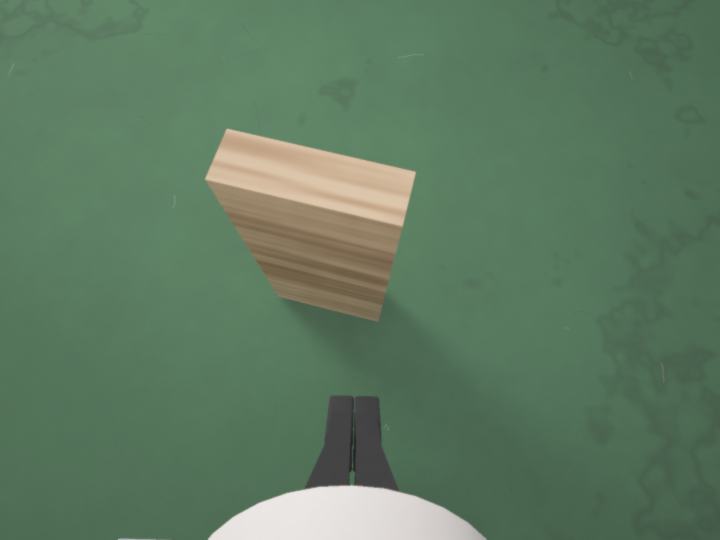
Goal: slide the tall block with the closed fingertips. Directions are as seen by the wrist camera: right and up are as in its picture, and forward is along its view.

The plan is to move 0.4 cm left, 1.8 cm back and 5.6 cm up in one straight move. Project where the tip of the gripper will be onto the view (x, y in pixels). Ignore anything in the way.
[340, 252]

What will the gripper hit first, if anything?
The tall block
